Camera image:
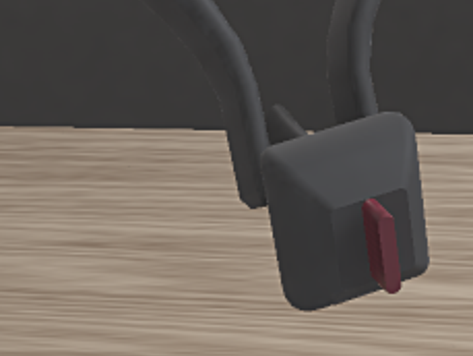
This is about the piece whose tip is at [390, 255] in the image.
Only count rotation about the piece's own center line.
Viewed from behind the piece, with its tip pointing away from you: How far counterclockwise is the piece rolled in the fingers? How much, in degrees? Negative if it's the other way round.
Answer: -7
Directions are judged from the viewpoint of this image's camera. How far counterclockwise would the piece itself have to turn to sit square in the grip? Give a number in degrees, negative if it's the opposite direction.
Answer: -7
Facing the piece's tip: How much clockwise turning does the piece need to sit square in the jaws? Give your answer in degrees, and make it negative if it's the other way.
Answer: 7
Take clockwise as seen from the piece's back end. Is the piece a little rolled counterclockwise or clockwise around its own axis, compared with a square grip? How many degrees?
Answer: clockwise, 7°
